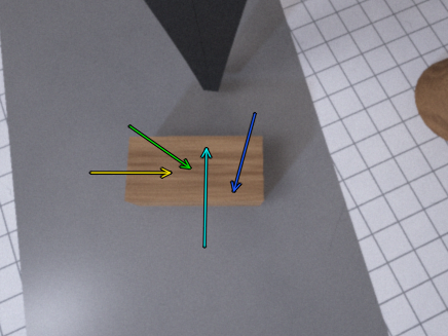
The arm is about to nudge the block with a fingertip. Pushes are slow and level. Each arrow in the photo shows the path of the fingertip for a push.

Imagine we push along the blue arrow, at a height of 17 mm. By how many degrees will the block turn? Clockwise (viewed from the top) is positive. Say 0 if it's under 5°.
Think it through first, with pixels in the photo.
The push goes from (254, 113) to (233, 190).
In the photo, it goes mostly down.
The center of mass is at (198, 173).
The push's line passes right of the center of mass.
Pushing down, right of the center of mass, turns it clockwise.
Answer: 42
